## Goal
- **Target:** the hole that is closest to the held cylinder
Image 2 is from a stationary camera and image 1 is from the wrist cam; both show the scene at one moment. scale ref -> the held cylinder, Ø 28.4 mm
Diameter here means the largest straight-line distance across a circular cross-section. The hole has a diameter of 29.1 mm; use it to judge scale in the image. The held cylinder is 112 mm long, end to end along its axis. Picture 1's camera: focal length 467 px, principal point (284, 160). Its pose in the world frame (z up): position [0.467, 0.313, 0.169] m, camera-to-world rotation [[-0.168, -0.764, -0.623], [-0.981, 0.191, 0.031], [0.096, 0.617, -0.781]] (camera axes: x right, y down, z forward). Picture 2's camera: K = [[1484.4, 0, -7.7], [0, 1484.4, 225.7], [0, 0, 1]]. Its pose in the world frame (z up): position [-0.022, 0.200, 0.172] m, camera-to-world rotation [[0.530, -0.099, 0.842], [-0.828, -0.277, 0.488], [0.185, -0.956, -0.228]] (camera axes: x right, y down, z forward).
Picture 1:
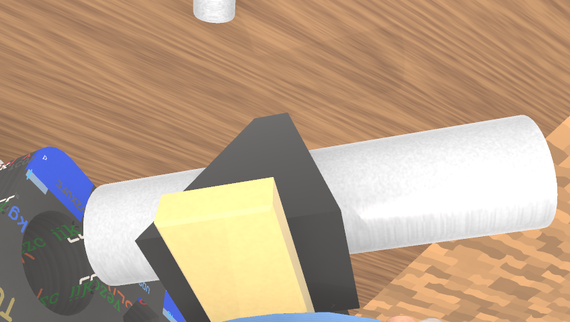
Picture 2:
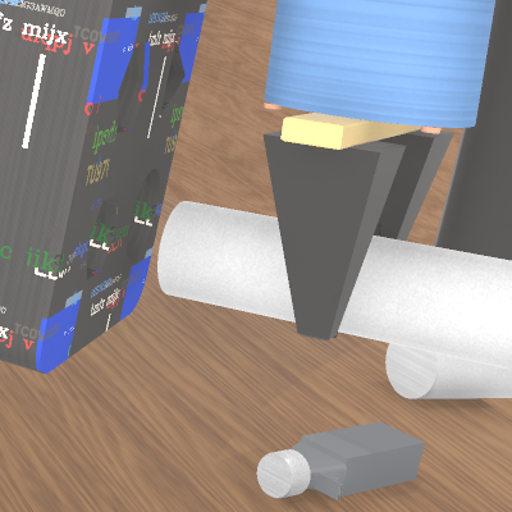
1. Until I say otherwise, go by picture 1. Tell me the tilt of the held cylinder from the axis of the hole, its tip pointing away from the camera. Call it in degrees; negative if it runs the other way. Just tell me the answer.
-1
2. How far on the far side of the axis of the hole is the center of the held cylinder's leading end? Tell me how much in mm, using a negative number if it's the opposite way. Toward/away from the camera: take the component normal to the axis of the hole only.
6.2
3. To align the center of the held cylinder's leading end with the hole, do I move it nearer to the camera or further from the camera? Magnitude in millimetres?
6.2 mm nearer
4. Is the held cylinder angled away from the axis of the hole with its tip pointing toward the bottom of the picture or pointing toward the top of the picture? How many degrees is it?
10° up
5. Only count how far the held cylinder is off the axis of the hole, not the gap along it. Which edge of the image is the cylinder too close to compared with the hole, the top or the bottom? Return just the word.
top
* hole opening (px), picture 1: (62, 261)
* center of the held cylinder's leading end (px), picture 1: (112, 234)
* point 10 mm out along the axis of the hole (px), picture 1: (95, 250)
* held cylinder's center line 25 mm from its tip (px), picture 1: (197, 221)
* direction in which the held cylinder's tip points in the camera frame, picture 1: [-0.98, 0.16, 0.13]
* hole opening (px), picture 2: (143, 215)
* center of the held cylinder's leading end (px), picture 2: (177, 247)
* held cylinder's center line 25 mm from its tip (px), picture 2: (257, 263)
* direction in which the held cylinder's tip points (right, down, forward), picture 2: [-0.86, -0.18, 0.47]
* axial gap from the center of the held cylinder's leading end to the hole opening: 12.6 mm
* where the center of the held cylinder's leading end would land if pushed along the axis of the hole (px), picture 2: (137, 236)
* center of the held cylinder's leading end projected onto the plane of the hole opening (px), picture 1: (73, 247)
